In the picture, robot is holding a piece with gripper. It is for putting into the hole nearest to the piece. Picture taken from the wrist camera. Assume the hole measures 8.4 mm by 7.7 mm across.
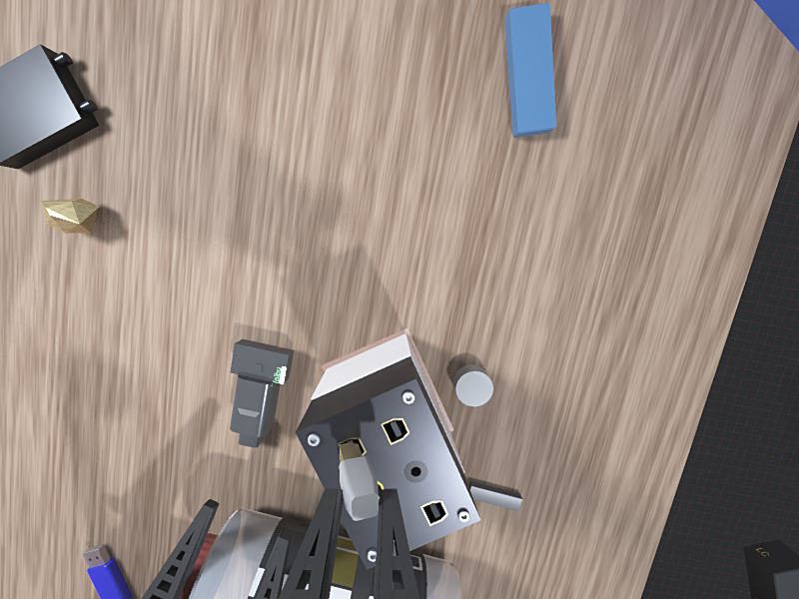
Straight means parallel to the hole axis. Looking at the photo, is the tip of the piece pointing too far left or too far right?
It's pointing too far left.
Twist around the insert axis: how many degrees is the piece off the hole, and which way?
23°, clockwise
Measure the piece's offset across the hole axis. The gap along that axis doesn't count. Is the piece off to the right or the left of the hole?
It's off to the left.
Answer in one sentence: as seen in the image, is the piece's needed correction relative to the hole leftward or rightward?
Its needed correction is rightward.
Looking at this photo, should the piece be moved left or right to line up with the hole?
It should be moved right.
